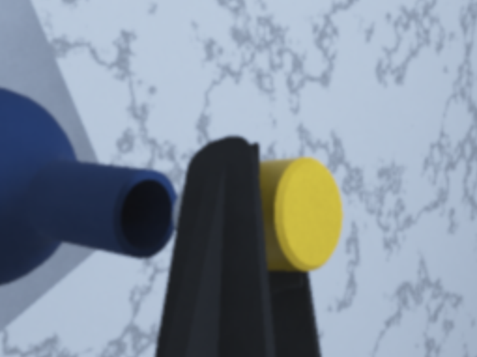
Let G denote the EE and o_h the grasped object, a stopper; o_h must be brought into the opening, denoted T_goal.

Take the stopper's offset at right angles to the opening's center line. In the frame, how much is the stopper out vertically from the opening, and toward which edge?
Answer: 1.2 mm, toward the top edge
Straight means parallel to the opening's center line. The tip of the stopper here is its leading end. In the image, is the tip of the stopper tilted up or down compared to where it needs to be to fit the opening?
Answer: down
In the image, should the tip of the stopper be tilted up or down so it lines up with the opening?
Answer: up
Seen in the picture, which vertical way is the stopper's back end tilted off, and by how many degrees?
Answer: Up, 7°
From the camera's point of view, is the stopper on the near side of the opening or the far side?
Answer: The far side.
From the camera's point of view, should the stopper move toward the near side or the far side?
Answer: Toward the near side.
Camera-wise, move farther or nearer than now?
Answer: Nearer
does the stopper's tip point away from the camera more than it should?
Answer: yes
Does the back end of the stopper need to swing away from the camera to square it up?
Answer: Yes
